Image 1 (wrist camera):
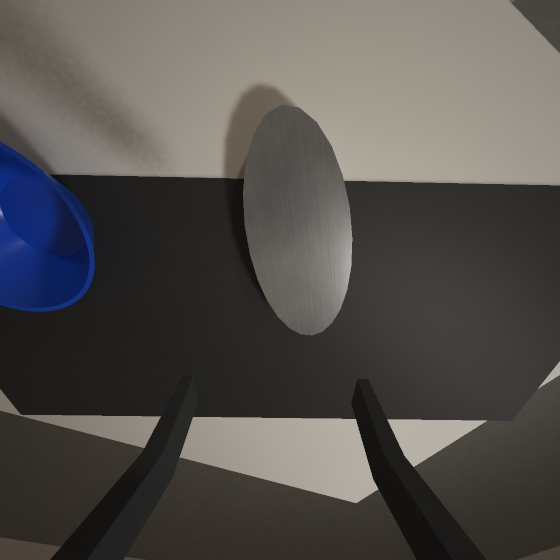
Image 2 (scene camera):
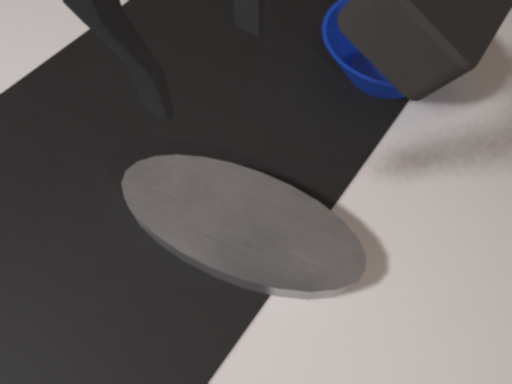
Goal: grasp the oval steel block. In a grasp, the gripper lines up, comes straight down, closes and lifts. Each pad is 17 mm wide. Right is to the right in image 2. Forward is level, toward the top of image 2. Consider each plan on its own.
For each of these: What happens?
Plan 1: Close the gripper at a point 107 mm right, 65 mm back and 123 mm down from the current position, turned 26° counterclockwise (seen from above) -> A finger catches its edge, and pushes it aside.
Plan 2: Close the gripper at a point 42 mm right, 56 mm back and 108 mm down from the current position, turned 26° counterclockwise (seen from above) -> The fingers miss it, and close on air.
